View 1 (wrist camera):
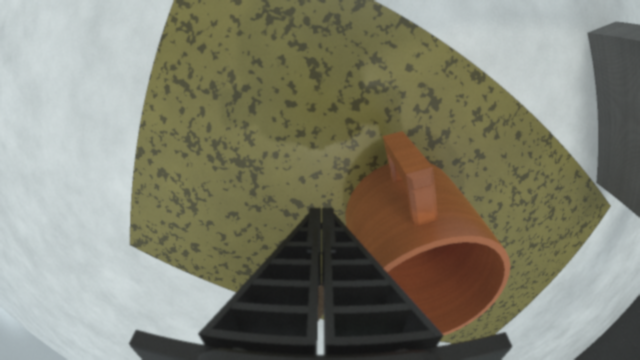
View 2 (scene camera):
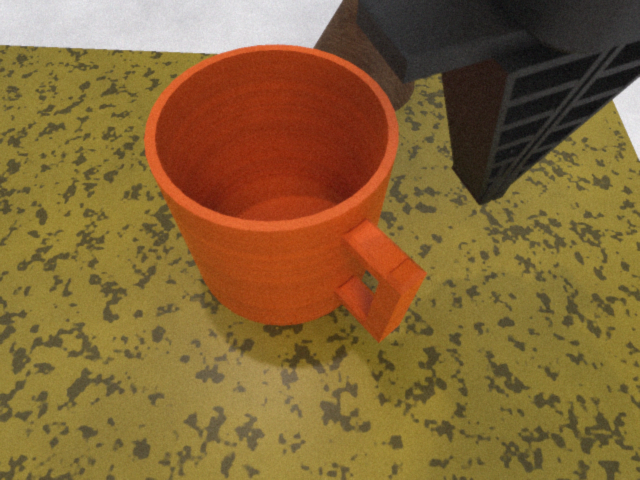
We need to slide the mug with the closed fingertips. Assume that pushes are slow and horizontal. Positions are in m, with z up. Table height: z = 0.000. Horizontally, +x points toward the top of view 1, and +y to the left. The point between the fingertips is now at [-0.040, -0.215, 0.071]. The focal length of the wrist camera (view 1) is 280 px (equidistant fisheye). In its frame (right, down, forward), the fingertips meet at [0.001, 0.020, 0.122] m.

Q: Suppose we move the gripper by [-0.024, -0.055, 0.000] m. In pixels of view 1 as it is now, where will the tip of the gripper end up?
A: [429, 259]

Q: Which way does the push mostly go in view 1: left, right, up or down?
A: right

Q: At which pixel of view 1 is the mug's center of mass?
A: [414, 236]

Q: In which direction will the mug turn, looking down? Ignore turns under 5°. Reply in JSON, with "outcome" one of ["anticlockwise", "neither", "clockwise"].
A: {"outcome": "clockwise"}

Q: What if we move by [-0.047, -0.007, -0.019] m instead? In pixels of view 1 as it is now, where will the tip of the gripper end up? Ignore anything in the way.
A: [332, 268]

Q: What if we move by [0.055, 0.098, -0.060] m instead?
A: [164, 89]

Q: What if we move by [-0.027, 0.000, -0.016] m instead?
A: [321, 247]

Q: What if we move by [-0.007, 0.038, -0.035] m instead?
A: [254, 197]
